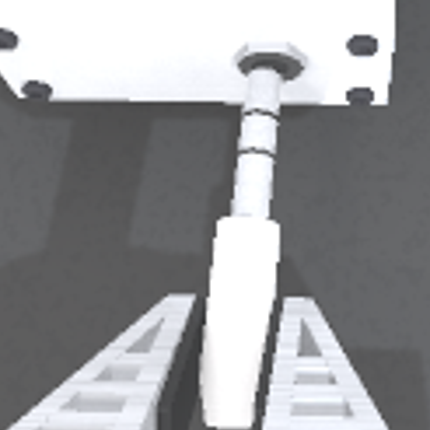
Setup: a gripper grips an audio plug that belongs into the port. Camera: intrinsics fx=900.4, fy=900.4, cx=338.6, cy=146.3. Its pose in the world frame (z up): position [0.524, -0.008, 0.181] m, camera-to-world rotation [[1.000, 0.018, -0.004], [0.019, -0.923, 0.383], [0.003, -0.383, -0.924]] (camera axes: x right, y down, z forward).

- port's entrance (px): (270, 67)
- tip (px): (265, 72)
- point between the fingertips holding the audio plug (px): (240, 328)
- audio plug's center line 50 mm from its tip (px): (236, 342)
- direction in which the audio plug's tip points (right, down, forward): [0.06, -0.92, 0.39]
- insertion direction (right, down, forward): [0.02, -0.92, 0.38]
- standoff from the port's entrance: 1.1 mm
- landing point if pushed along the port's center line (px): (265, 67)

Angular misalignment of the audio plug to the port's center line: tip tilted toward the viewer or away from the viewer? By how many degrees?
0 deg

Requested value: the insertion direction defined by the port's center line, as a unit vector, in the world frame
[0.00, 1.00, 0.00]

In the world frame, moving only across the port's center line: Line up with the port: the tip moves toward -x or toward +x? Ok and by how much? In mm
+x, 1.0 mm

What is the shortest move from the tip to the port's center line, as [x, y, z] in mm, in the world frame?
[1.0, 0.0, 0.0]

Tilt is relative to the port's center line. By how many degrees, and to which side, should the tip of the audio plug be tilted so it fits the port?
2° to the left

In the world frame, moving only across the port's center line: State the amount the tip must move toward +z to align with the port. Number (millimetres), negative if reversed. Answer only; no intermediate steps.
0.0

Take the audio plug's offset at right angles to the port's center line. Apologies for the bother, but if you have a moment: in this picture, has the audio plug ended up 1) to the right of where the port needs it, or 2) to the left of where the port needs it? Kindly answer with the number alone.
2

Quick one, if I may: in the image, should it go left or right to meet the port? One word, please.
right
